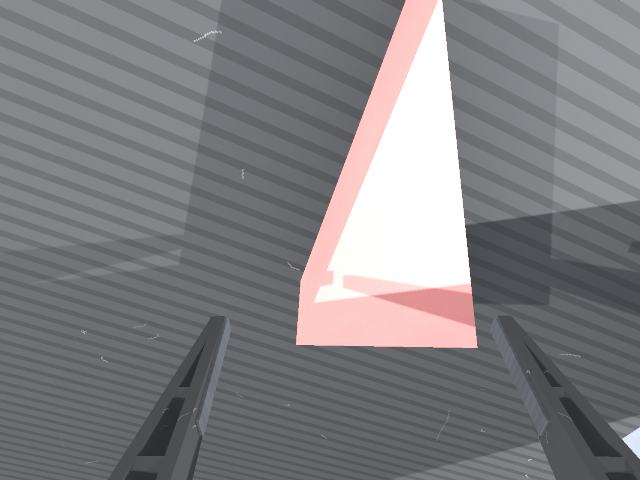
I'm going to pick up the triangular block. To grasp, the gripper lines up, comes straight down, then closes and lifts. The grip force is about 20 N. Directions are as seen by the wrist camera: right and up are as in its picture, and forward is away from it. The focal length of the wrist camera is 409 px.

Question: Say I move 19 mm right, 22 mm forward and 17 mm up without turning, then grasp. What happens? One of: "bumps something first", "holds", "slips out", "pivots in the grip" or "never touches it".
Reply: never touches it
